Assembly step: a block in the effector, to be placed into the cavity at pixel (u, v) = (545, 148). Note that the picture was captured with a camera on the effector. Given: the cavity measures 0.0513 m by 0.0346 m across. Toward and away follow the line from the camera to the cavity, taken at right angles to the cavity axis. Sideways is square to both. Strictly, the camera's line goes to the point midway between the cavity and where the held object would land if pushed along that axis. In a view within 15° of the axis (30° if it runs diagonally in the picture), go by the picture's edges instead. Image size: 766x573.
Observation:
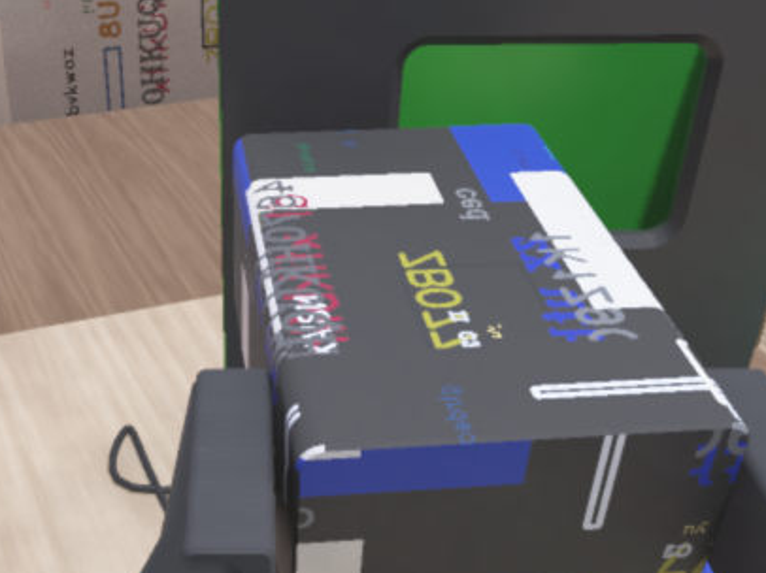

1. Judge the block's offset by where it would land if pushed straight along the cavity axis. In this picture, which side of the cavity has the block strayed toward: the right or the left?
It has strayed toward the left.
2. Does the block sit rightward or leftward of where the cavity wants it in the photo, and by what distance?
Leftward, 29.9 mm
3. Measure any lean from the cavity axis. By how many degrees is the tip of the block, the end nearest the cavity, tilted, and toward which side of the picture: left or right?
2° to the left
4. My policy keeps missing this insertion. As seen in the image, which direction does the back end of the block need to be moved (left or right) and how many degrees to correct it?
Left, 2 degrees
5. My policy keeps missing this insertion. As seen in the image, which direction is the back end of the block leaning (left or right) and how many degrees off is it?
Right, 2 degrees
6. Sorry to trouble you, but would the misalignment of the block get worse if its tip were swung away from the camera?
No
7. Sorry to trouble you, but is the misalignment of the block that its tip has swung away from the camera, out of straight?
No
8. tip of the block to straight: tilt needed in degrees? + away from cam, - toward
+4°
